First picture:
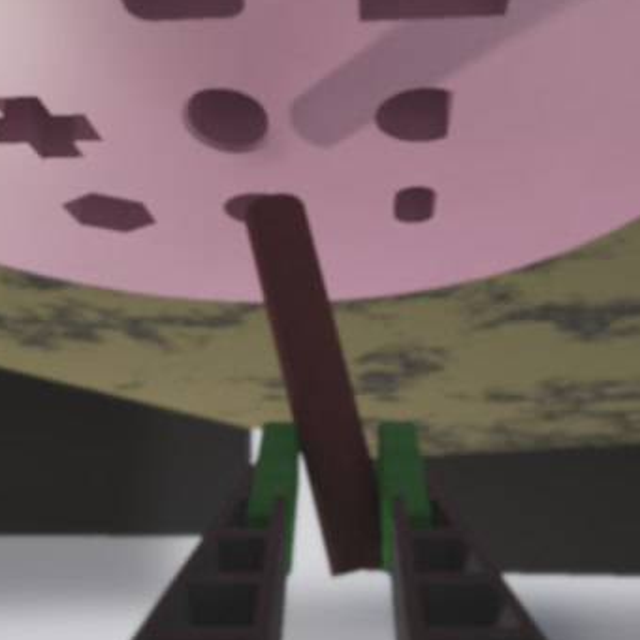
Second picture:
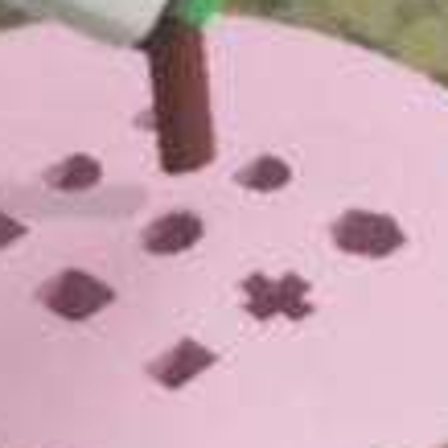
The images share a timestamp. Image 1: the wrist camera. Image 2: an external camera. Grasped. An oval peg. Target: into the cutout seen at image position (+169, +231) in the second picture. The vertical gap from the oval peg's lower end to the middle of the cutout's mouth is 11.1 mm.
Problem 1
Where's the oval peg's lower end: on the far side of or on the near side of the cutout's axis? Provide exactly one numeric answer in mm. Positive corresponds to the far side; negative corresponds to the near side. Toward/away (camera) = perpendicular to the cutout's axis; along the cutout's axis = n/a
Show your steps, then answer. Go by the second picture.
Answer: The second picture: leading end at [188, 161], cutout at [169, 231]
The first picture: leading end at [274, 214], cutout at [228, 123]
Let g be the gap along the axis, d the offset away from the second picture's camera, and s the offset to the right in the second picture
s ≈ 2.5 mm
In the second picture it looks 17.3 mm out along the axis: 0.78 g + 0.63 d = 17.3
In the first picture it looks 9.0 mm across the axis (right is positive): 0.77 d - 0.64 s = 9.0
Solving: g = 11.1 mm, d = 13.8 mm
Answer: +13.8
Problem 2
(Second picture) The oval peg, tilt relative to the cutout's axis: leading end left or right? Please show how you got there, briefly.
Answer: Leading end at [188, 161]
30 mm back along its center line: [175, 47]
If it were straight, that would be at [200, 57]
The difference has a component of 25.5 px left
At about 4.31 px/mm, that's 25.5 / 4.31 = 5.9 mm
Its rear end leans asin(5.9 / 30) = 11° that way, so its leading end points right
Answer: right
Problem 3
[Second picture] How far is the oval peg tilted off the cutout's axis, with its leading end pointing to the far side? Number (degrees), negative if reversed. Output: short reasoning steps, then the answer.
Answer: If it were straight, the oval peg would be seen about 53° from end-on
It's seen about 62° from end-on
Its rear end leans 62 - 53 = 9° to the far side, so its leading end points to the near side
Answer: -9
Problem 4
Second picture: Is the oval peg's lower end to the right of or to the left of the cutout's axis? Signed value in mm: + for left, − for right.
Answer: -2.5
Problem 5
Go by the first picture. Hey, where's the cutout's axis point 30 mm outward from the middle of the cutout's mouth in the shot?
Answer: [222, 290]
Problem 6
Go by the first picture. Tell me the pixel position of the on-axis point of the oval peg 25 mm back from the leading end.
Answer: [306, 341]
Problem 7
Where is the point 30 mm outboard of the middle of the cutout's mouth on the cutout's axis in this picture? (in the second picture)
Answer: [181, 130]
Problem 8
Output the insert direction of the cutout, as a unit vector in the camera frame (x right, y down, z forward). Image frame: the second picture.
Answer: [0.01, 0.70, 0.71]
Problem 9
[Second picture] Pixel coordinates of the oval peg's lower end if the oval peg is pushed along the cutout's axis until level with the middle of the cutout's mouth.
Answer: [184, 197]
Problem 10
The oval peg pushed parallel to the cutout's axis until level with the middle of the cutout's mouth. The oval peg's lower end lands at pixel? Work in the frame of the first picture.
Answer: [275, 159]
